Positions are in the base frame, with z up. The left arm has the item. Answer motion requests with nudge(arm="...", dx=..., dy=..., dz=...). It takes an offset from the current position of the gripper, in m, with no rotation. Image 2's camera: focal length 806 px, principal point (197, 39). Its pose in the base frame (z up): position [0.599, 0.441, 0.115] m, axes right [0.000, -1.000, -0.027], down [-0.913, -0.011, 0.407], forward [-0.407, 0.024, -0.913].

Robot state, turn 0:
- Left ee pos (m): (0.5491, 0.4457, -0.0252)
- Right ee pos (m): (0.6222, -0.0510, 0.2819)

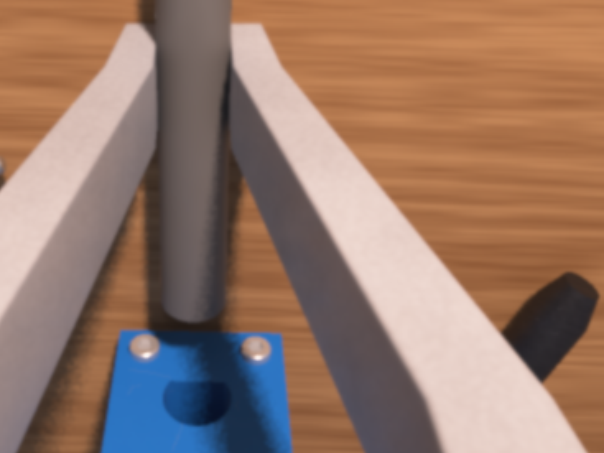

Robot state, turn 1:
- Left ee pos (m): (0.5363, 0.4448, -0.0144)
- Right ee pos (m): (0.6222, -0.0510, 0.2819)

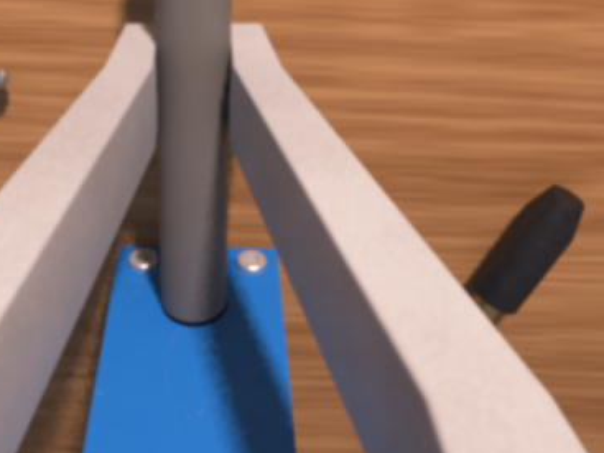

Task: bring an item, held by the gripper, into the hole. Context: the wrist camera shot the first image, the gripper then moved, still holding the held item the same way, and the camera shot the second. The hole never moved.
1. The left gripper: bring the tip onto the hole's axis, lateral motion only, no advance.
nudge(arm="left", dx=0.0000, dy=-0.0001, dz=-0.0001)

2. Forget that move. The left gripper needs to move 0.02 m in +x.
nudge(arm="left", dx=0.0200, dy=0.0000, dz=0.0000)
